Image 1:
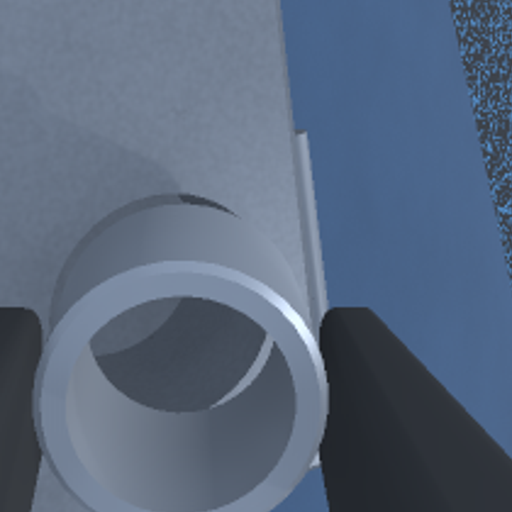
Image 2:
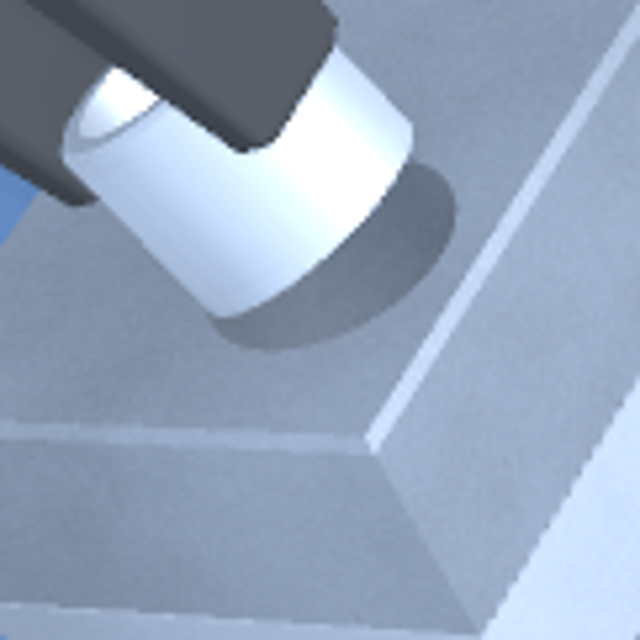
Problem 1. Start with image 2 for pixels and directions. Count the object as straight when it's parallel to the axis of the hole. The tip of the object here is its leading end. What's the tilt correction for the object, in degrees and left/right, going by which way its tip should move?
13.4° left

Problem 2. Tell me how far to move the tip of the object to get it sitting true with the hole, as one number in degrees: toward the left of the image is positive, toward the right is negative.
13.4°

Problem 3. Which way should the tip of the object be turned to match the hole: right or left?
Left

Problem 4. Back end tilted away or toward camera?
away

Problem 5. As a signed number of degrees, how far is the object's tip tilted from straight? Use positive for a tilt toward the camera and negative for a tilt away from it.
+16.6°

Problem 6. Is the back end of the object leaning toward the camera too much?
No
